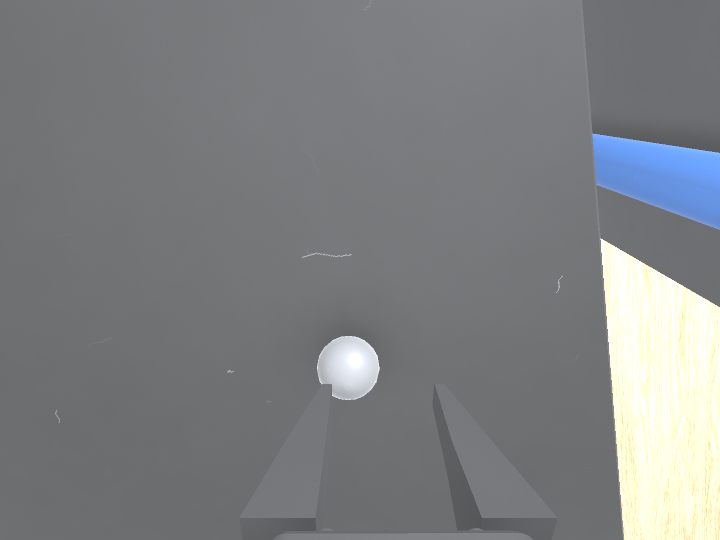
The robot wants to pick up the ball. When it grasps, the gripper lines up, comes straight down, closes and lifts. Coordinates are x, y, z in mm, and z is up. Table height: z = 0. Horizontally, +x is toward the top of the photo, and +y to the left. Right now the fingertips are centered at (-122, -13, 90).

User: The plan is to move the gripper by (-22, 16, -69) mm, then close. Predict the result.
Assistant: It slips out as the fingers close.
